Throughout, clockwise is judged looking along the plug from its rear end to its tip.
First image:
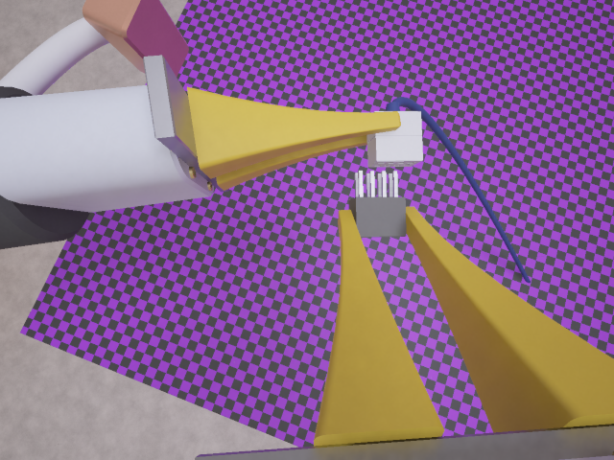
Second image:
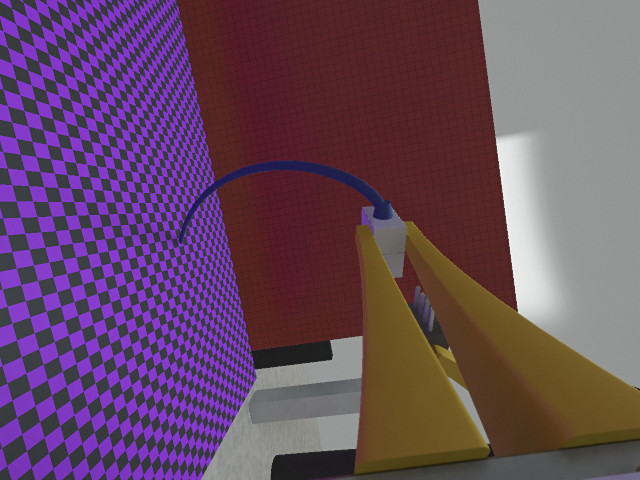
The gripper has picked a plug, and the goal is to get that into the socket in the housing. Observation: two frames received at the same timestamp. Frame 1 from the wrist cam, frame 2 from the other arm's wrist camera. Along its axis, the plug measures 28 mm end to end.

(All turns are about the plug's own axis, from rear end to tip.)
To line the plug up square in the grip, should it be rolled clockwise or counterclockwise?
Counterclockwise

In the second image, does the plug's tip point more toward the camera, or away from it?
Toward
